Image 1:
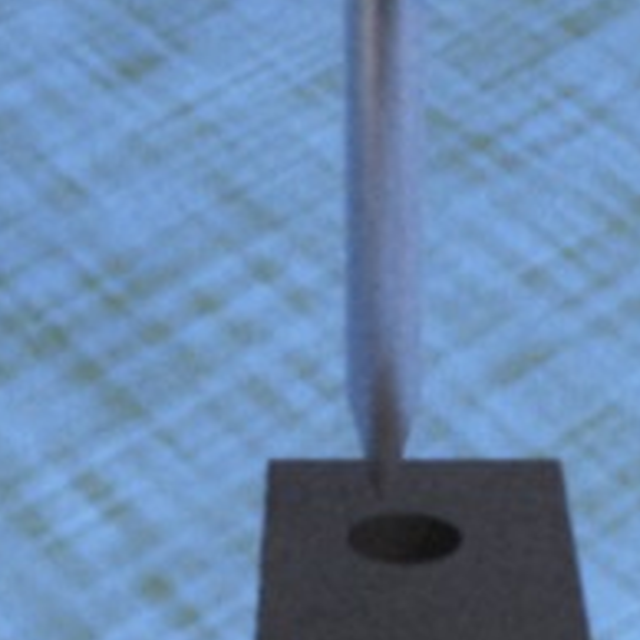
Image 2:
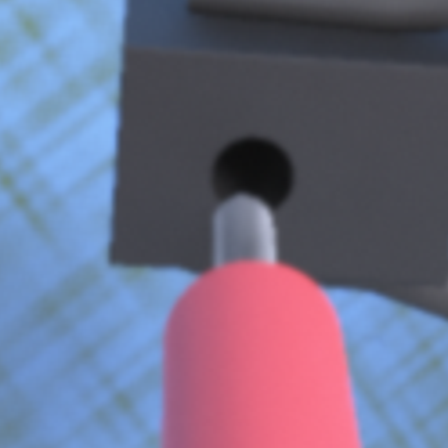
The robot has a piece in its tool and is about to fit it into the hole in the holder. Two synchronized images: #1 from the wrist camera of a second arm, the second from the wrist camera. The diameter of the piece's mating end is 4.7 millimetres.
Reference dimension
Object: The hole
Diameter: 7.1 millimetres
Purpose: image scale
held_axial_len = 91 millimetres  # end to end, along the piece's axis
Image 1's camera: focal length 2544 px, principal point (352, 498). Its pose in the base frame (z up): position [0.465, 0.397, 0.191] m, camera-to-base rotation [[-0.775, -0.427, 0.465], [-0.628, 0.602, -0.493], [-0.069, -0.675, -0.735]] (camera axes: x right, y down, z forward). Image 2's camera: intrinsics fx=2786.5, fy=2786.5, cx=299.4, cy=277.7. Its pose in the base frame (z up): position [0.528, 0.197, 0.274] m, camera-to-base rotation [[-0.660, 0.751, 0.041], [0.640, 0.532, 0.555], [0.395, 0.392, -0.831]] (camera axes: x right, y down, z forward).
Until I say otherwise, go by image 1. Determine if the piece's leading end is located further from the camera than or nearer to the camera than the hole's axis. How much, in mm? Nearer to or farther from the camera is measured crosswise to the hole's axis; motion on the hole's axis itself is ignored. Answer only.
1 mm further
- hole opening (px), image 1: (404, 538)
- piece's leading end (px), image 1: (382, 498)
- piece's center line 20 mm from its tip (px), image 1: (384, 186)
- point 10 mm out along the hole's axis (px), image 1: (405, 388)
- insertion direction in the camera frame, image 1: [0.00, 0.90, 0.44]
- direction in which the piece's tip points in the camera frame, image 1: [0.00, 0.90, 0.44]
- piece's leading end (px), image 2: (240, 198)
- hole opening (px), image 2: (252, 176)
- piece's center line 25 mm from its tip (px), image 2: (248, 299)
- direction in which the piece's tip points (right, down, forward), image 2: [-0.04, -0.33, 0.94]
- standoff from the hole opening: 2 mm
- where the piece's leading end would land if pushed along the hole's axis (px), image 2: (239, 190)
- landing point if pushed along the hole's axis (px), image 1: (382, 530)

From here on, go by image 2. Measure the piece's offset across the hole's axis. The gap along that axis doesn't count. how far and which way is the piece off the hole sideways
1 mm left
